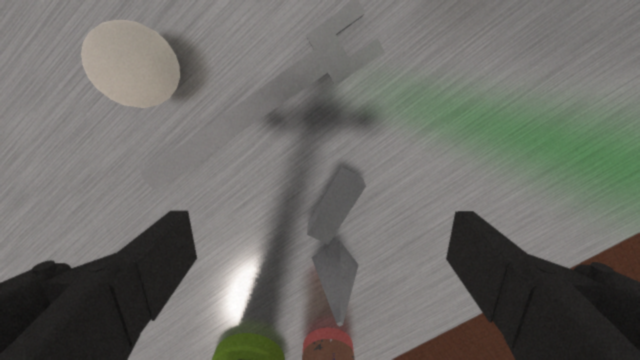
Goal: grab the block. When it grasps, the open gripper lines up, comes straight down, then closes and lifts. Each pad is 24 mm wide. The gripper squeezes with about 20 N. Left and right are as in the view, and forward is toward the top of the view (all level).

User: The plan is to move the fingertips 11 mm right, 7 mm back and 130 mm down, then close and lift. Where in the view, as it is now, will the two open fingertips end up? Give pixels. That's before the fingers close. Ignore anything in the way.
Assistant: (272, 162) and (396, 162)

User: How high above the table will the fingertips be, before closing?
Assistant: 13 mm

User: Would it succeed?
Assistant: No.
